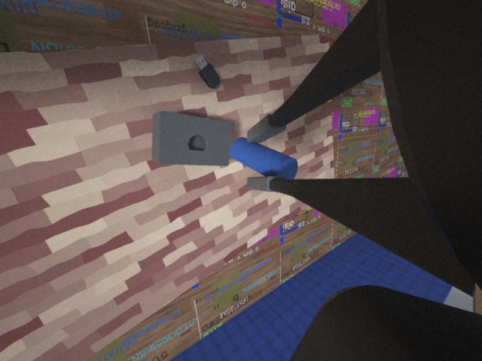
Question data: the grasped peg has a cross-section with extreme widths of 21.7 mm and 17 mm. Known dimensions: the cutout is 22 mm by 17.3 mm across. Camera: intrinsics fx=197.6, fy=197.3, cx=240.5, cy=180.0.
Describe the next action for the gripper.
Swing the grasped peg's back end 12.7° up in the image and 7.8° toward the camera, pivoting on its leading end. Shift the grasped peg 0.5 mm down in the image and 2.4 mm toward the camera. Then slide it straight in.
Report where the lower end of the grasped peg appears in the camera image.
[240, 150]
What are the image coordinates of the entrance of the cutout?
[197, 144]
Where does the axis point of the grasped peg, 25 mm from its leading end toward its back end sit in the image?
[261, 160]
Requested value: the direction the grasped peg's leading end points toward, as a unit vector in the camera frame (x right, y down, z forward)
[-0.62, -0.41, 0.67]
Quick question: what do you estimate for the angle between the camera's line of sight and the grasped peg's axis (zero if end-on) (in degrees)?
43.6
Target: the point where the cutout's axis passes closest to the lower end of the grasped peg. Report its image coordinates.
[237, 150]
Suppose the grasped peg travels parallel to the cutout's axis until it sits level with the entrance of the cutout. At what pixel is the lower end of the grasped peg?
[199, 144]
